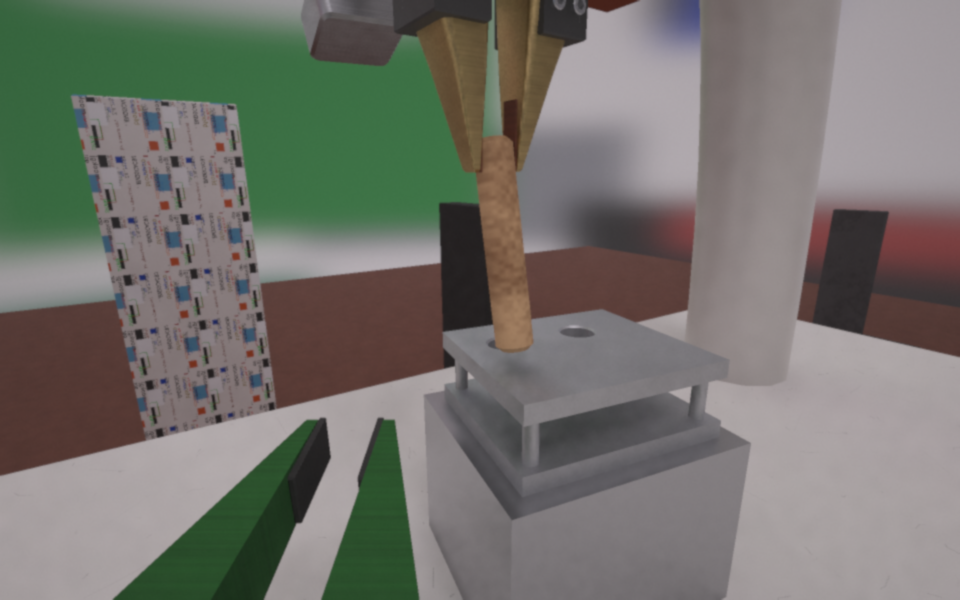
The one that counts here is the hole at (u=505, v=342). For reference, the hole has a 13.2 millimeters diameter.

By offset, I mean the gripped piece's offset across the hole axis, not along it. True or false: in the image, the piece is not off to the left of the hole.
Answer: True
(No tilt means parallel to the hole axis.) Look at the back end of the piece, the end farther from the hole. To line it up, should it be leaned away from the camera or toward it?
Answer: Toward it
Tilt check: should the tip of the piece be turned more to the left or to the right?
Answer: left
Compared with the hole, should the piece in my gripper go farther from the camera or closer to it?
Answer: It should go farther from the camera.
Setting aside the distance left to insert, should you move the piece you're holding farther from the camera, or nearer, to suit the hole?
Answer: Farther
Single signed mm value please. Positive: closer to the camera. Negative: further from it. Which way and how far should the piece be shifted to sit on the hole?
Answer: -18.1
